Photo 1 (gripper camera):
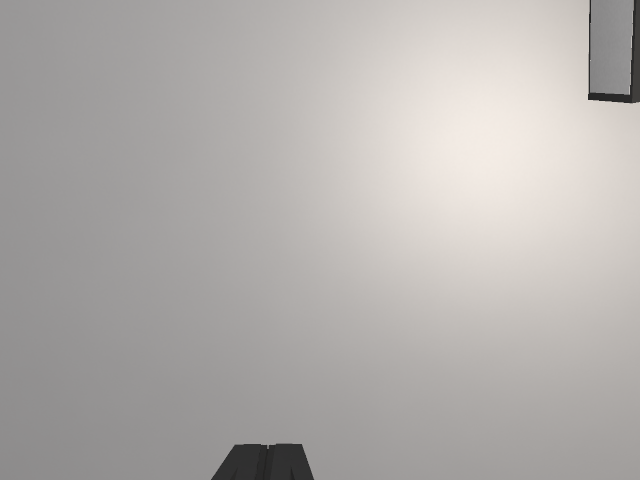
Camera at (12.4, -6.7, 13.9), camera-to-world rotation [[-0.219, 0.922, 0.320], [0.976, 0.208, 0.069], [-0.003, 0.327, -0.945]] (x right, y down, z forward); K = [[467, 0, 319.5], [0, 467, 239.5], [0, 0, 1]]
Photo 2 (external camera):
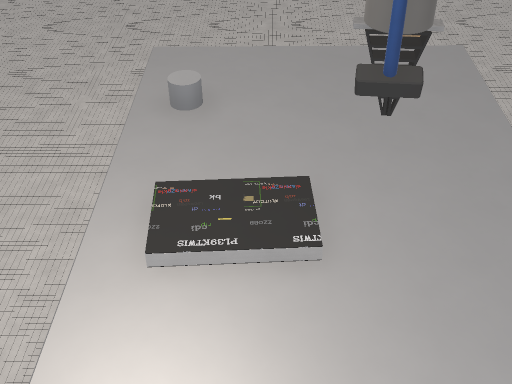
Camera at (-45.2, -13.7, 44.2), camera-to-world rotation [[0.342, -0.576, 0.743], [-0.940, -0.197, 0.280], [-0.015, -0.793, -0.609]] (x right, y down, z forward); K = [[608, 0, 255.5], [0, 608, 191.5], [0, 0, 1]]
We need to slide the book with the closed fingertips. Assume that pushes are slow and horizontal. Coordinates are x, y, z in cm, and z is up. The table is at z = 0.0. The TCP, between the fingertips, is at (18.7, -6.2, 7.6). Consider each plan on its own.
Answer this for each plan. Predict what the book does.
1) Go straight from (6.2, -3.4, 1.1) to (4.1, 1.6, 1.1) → It slides along with almost no turn.
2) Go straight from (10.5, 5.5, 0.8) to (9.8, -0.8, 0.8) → It slides, and turns clockwise by about 10° (seen from above).
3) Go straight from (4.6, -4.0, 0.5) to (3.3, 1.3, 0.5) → It slides along with almost no turn.
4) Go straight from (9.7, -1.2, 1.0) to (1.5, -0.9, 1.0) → It slides, and turns clockwise by about 20° (seen from above).
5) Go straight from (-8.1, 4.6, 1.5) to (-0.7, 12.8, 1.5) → It slides, and turns clockwise by about 30° (seen from above).
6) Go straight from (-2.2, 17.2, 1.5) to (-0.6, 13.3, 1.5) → It slides along with almost no turn.
